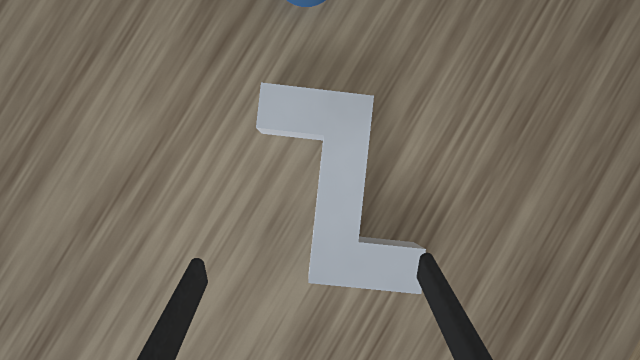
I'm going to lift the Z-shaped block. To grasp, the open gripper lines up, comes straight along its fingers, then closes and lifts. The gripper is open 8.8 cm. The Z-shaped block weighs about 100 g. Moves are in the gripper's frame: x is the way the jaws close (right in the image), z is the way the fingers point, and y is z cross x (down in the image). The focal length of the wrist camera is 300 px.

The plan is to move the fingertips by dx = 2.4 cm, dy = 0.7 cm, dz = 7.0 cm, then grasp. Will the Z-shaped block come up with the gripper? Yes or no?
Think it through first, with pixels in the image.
Open fingertips: (281, 204) and (417, 201)
Their height above the table: 0.8 cm
Way in: clear.
The fingers overlap it by 1.8 cm from their tips.
Width at the pads: 2.7 cm
Once gripped, the pads press on it head-on.
Weight: about 100 g
Center of mass: (339, 188)
The pads can hold that.
Answer: Yes

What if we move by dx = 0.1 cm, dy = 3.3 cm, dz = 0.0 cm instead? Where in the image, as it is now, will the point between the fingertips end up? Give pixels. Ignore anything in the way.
(315, 325)
